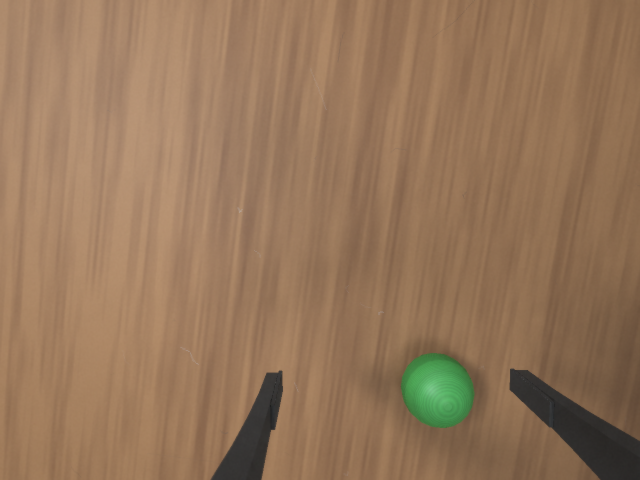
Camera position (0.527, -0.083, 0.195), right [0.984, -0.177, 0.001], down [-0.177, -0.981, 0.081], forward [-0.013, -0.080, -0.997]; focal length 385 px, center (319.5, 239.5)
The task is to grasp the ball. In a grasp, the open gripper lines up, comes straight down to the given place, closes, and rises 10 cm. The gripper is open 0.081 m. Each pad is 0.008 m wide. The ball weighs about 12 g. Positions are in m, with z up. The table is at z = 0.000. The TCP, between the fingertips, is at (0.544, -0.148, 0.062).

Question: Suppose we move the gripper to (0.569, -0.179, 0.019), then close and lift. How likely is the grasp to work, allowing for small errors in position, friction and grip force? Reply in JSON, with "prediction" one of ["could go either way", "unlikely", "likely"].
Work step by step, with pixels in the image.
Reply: Open fingertips: (356, 393) and (526, 392)
Their height above the table: 0.019 m
Way in: clear.
The fingers overlap it by 0.014 m from their tips.
Width at the pads: 0.032 m
Once gripped, the pads press on it about 10° from head-on.
Weight: about 12 g
Center of mass: (436, 389), 0.001 m horizontally from the middle of where it's gripped
The pads can hold that.
Answer: {"prediction": "likely"}
